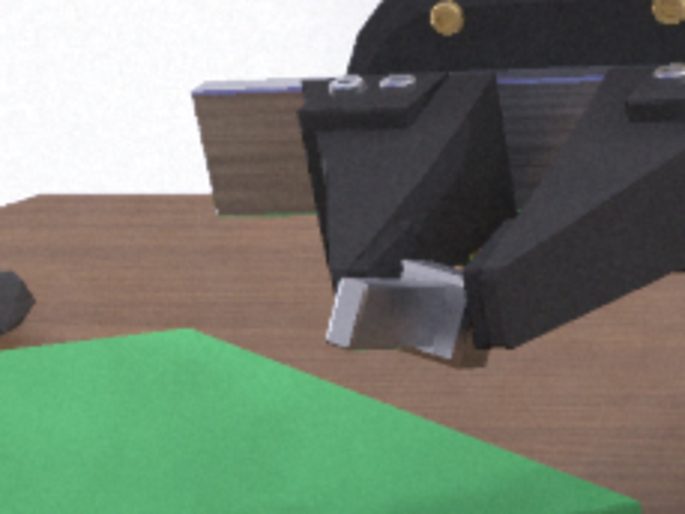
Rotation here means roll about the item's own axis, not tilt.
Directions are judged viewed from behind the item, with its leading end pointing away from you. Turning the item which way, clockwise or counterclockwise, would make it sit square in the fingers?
clockwise
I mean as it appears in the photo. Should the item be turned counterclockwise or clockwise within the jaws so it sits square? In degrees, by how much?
counterclockwise, 15.6 degrees
